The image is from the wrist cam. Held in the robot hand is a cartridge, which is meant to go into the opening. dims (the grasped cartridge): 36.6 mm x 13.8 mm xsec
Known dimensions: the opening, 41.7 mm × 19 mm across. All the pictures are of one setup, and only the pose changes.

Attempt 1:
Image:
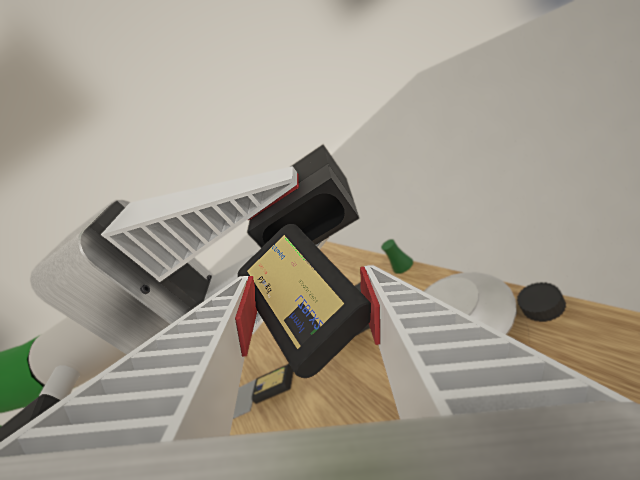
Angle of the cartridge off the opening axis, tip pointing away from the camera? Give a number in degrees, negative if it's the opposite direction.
-2
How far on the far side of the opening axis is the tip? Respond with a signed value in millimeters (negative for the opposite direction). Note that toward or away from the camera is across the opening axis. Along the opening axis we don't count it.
12
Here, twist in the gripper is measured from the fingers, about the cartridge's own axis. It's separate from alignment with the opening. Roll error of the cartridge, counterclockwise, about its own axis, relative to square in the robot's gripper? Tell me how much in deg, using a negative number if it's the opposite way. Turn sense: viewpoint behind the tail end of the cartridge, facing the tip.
30
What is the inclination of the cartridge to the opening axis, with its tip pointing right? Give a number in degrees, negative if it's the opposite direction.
-28
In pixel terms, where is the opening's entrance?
(303, 225)
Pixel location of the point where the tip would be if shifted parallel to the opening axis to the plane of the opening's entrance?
(270, 245)
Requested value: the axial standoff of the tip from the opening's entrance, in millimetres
7 mm

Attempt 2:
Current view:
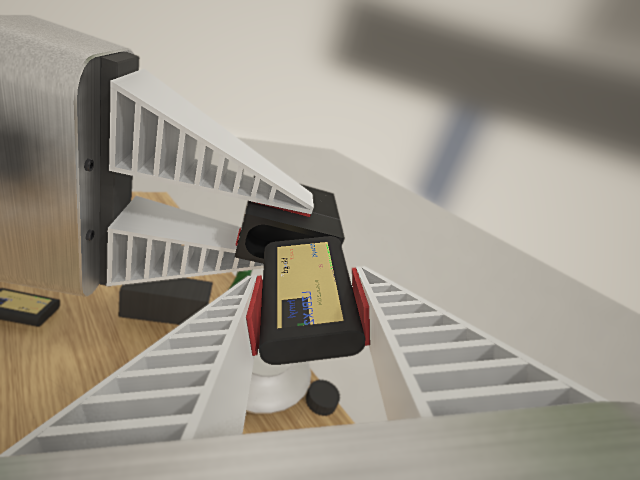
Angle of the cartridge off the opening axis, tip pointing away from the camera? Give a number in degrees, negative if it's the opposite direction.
-2
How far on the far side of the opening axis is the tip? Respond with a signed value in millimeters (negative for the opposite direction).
1
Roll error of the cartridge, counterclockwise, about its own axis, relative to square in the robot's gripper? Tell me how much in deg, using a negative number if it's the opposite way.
0
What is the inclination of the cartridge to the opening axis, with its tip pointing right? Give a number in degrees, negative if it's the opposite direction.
-2
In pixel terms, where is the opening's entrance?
(289, 248)
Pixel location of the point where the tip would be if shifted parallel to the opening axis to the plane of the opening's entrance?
(303, 248)
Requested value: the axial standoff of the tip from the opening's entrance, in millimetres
1 mm

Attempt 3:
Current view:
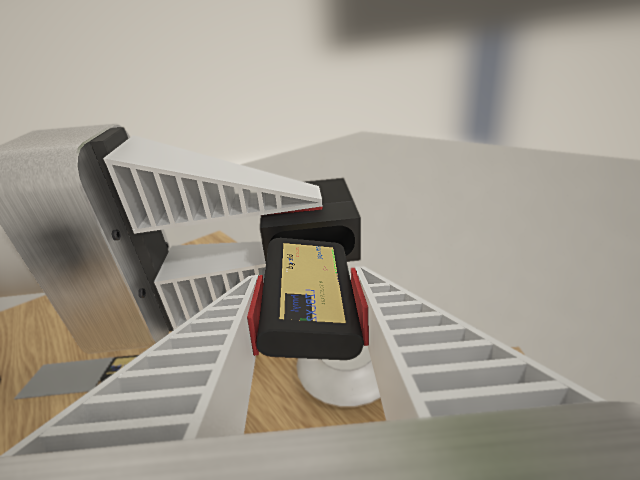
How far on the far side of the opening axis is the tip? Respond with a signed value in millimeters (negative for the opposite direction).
1
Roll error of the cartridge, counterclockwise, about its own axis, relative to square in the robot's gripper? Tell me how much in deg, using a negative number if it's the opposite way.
-12
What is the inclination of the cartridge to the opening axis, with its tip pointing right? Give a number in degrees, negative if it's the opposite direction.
2
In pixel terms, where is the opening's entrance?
(312, 245)
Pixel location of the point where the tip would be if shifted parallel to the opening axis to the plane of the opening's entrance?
(305, 247)
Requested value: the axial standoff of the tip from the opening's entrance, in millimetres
3 mm

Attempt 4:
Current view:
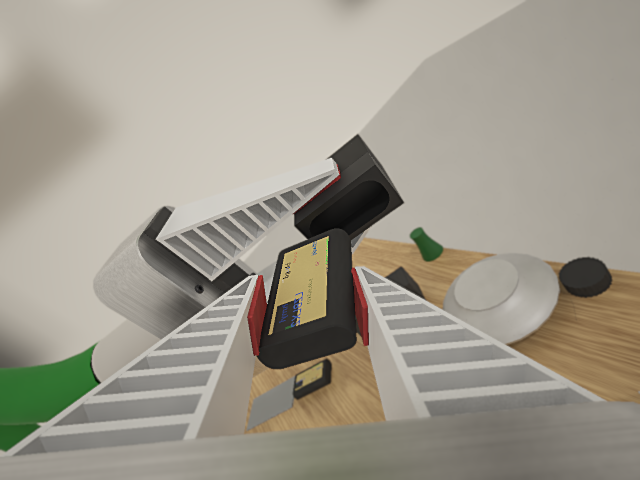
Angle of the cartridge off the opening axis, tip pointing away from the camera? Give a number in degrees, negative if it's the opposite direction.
-2
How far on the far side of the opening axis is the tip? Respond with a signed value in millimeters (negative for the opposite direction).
11
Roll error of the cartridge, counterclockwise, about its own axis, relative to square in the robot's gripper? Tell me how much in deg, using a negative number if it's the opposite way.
25
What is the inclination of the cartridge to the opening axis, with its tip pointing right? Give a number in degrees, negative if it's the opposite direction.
6
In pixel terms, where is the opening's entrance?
(348, 214)
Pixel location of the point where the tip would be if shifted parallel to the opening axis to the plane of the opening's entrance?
(313, 240)
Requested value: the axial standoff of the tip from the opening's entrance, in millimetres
8 mm

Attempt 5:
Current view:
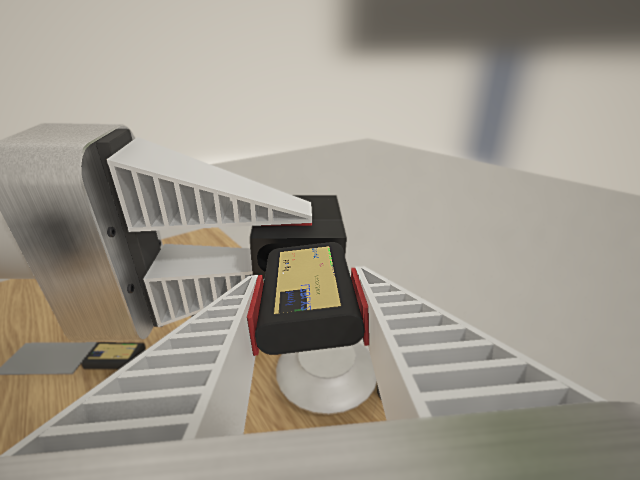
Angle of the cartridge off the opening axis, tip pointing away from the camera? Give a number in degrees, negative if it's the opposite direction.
8
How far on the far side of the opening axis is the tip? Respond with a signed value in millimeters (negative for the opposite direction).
-5
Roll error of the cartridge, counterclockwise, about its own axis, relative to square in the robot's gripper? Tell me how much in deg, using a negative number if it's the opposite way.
2
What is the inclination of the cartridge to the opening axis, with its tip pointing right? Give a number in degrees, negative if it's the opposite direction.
0
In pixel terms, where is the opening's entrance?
(298, 258)
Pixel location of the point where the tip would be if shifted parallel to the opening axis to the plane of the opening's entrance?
(305, 249)
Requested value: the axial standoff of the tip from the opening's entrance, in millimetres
7 mm
